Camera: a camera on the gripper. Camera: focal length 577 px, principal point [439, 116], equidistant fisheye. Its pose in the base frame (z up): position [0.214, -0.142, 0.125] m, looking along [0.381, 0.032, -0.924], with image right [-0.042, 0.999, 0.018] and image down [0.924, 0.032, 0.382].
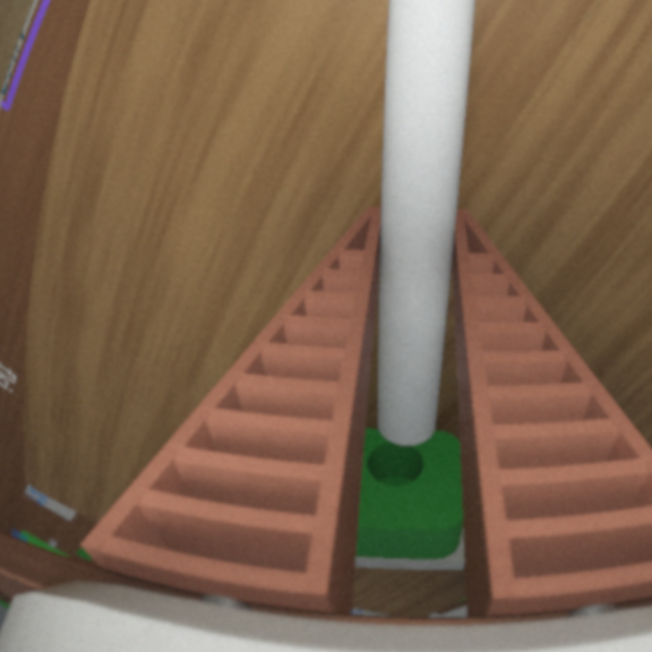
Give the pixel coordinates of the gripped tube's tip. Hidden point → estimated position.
[406, 423]
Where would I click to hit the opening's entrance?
[395, 463]
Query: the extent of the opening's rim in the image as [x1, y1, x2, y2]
[367, 441, 423, 486]
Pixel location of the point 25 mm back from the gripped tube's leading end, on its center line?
[409, 367]
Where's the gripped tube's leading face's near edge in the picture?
[406, 445]
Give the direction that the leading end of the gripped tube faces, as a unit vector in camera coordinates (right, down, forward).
[-0.07, 0.94, 0.34]
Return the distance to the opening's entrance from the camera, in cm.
19.3 cm
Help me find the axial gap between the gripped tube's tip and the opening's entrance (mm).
16.9
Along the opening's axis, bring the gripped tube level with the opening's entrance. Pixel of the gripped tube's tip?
[406, 453]
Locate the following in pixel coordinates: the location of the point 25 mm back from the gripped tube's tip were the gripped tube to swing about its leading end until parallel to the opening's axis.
[407, 369]
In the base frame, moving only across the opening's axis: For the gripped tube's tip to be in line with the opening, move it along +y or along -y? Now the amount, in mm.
3.4 mm -y
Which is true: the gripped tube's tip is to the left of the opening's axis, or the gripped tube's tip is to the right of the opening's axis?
right
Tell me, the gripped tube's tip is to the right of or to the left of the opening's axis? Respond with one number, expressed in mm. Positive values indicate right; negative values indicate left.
3.5
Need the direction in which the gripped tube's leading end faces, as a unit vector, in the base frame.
[1.00, -0.03, 0.04]
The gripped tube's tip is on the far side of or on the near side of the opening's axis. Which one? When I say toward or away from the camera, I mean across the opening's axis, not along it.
far side
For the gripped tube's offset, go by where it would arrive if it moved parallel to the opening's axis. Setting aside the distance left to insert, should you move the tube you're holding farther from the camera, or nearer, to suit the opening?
Nearer
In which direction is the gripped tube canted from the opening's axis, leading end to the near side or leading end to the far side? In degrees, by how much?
2 degrees to the near side
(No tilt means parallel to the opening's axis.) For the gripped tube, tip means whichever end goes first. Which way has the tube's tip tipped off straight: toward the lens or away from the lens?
Toward the lens, by 2°.
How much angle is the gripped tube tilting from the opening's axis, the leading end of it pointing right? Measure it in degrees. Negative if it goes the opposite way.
-2
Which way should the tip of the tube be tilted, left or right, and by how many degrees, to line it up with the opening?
Right, 2 degrees
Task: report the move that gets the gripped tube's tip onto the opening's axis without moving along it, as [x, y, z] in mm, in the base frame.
[0.0, -3.4, 4.1]
